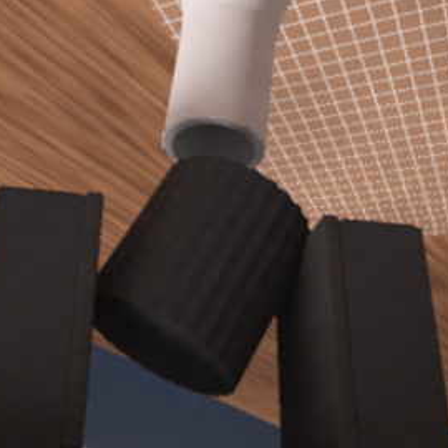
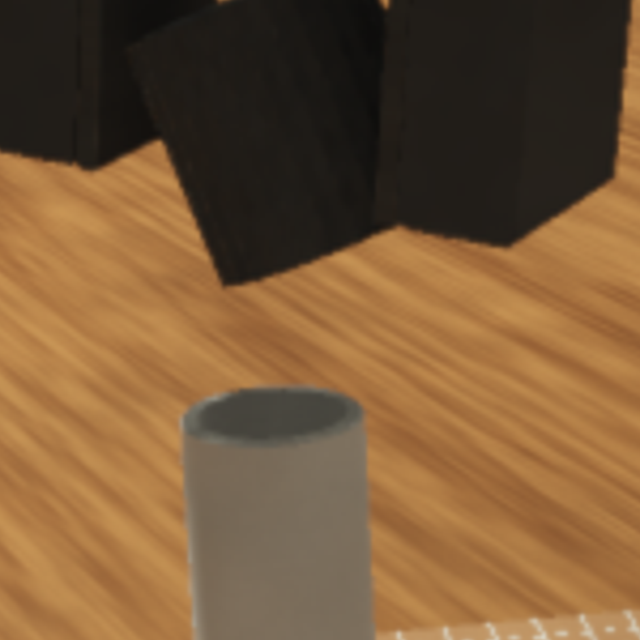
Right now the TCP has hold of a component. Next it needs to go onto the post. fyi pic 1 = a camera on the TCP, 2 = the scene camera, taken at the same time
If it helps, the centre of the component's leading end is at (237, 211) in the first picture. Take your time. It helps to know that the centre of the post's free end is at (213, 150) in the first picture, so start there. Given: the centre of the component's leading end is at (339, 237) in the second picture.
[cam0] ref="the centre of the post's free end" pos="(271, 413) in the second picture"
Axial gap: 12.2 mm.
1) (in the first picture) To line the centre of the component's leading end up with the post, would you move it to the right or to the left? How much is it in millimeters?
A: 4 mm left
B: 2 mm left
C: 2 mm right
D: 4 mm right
A

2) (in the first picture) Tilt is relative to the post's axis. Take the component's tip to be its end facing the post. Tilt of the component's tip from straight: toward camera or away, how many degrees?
Away, 2°

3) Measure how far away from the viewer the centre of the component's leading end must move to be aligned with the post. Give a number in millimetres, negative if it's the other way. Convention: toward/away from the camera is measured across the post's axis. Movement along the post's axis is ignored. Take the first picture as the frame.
6

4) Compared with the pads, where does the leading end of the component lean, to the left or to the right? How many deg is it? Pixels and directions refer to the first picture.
right, 28 degrees

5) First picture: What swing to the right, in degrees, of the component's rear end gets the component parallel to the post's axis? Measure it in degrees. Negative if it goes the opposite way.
21

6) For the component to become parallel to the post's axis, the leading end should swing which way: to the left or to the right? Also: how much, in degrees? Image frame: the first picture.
left, 21 degrees
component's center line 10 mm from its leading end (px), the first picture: (197, 278)
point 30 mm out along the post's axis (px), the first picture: (183, 366)
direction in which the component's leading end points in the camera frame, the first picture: [0.49, -0.76, 0.42]
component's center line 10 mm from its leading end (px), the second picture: (287, 112)
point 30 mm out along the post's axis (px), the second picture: (249, 17)
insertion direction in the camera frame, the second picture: [0.09, 0.94, 0.34]
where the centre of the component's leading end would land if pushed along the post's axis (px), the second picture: (346, 392)
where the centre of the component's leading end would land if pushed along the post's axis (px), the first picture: (247, 127)

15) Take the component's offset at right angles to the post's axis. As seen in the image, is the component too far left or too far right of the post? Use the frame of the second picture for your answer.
Too far right

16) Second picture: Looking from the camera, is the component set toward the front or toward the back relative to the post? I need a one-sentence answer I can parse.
It is set toward the back.

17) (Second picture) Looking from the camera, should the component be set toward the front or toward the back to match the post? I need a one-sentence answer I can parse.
It should be set toward the front.
